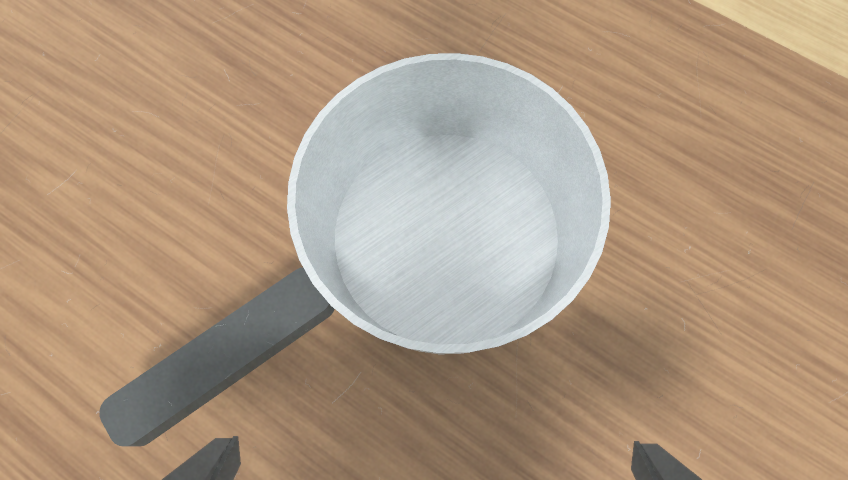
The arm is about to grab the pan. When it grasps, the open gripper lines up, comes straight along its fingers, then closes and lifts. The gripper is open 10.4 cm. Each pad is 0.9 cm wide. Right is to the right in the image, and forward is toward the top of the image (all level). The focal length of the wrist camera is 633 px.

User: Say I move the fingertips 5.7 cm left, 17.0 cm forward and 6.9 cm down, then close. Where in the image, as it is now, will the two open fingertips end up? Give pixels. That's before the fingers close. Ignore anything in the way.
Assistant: (193, 57) and (421, 57)

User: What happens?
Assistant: The fingers miss it, and close on air.

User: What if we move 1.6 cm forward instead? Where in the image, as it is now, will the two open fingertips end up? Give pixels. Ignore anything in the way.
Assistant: (245, 390) and (626, 394)

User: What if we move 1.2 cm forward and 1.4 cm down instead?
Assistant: (257, 406) and (613, 410)

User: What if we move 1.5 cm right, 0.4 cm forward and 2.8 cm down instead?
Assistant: (314, 436) and (650, 440)

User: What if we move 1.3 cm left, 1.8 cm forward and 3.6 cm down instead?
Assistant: (237, 391) and (553, 394)

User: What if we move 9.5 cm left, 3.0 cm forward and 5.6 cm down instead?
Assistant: (35, 362) and (317, 365)

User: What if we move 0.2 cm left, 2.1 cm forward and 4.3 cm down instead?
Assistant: (276, 384) and (582, 388)

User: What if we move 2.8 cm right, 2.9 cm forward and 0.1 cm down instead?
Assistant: (347, 340) and (719, 344)

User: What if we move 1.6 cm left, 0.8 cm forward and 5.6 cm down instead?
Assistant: (241, 425) and (535, 429)
